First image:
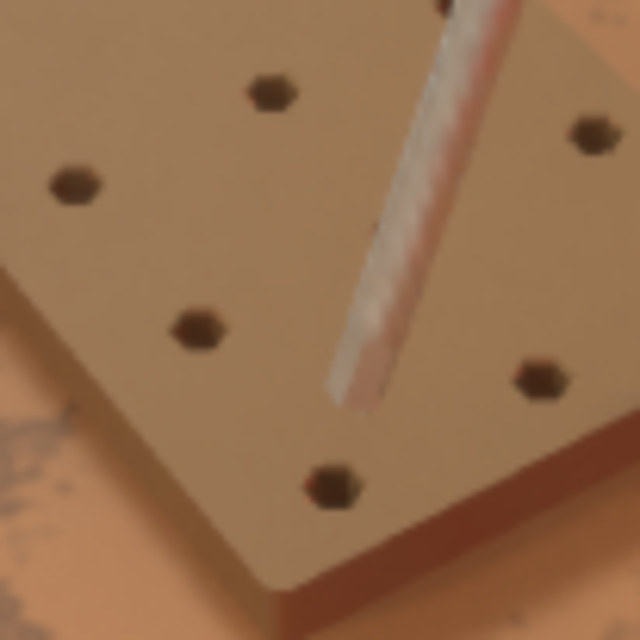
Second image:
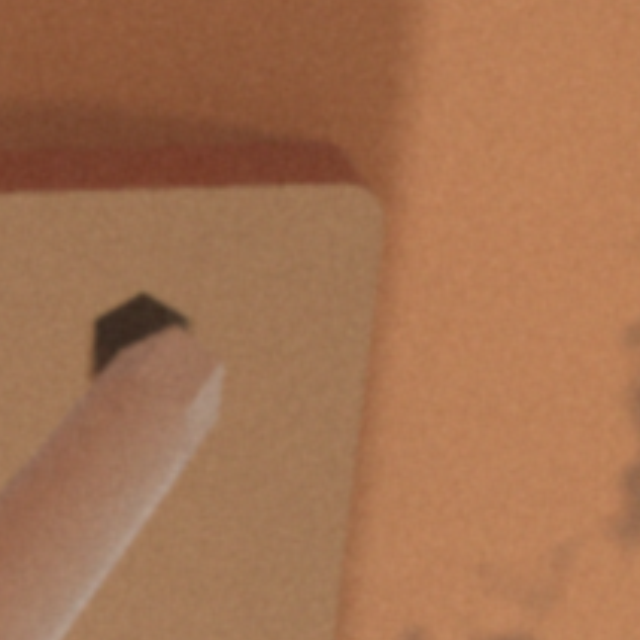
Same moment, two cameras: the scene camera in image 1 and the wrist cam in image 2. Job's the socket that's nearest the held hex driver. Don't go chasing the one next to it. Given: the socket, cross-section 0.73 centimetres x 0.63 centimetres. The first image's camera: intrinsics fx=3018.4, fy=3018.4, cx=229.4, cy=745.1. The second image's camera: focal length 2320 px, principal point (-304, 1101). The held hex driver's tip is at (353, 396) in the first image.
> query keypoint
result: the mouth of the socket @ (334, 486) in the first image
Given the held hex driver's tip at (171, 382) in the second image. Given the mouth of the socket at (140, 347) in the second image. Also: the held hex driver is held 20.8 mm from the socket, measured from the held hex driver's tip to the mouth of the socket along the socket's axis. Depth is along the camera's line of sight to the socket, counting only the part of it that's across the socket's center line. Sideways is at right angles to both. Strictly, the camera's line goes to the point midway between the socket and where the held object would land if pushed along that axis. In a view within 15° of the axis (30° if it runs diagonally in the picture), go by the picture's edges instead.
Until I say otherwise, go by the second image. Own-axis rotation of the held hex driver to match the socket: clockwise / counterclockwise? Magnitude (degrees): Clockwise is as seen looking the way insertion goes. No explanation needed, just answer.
1° counterclockwise
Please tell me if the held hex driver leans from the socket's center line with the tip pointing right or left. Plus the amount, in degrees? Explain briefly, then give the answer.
Tip at (171, 382)
30 mm back along its center line: (22, 571)
If it were straight, that would be at (227, 586)
The difference has a component of 194.3 px left
At about 20.42 px/mm, that's 194.3 / 20.42 = 9.5 mm
Its rear end leans asin(9.5 / 30) = 18° that way, so its tip points right
Answer: 18° right
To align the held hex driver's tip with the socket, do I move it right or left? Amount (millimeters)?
1.4 mm left
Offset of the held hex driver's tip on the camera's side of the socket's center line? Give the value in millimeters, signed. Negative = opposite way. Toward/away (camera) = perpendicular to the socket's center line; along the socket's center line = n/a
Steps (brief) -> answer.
The second image: tip at (171, 382), socket at (140, 347)
The first image: tip at (353, 396), socket at (334, 486)
Let g be the gap along the axis, d the offset away from the second image's camera, and s the offset to the right in the second image
s ≈ 1.4 mm
In the second image it looks 2.5 mm out along the axis: 0.33 g + 0.95 d - 0.01 s = 2.5
In the first image it looks 10.3 mm out along the axis: 0.64 g + 0.5 d - 0.58 s = 10.3
Solving: g = 21.0 mm, d = -4.6 mm
Answer: 4.6
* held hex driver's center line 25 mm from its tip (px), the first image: (413, 221)
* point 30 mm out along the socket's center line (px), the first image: (328, 316)
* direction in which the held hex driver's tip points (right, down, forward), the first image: [-0.24, 0.69, 0.68]
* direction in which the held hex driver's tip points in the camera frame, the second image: [0.40, -0.55, 0.73]
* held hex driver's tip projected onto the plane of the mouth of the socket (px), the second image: (143, 277)
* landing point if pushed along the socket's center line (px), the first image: (356, 510)
